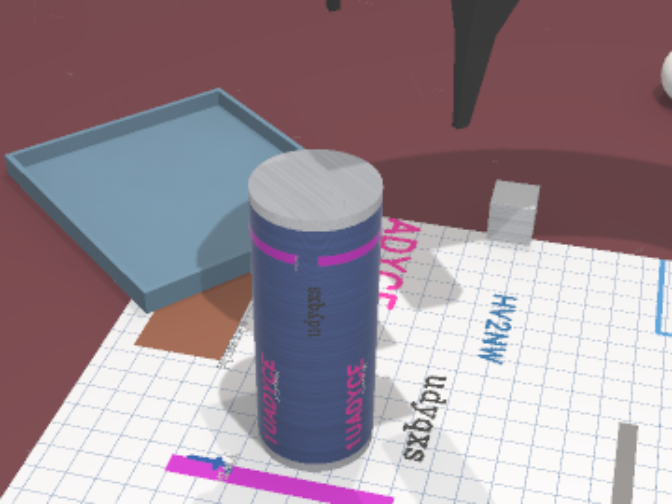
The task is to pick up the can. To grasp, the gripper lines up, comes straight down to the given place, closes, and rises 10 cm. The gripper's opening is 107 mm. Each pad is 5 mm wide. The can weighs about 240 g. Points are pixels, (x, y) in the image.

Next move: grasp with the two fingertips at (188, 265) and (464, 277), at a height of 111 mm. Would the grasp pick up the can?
No
